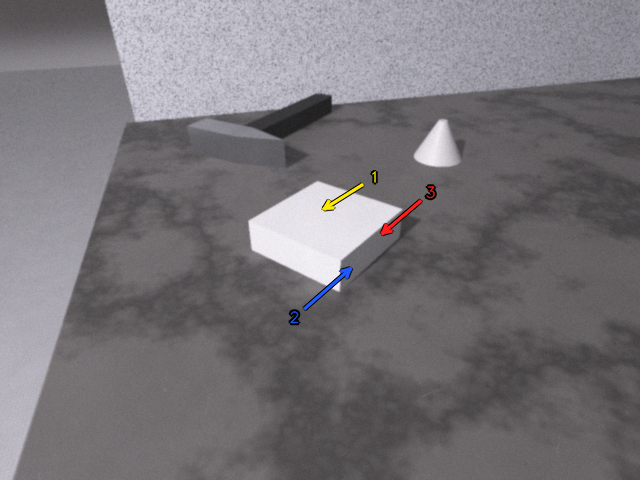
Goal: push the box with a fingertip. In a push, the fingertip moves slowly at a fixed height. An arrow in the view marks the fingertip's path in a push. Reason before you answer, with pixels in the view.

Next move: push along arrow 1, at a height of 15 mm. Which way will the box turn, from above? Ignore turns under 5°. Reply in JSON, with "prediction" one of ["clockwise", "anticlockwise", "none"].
Center of mass: [327, 229]
Path: [362, 184] to [324, 208]
Looking along the push, its line passes 18 mm right of the center of mass.
Pushing on the right turns it counterclockwise.
Answer: {"prediction": "anticlockwise"}
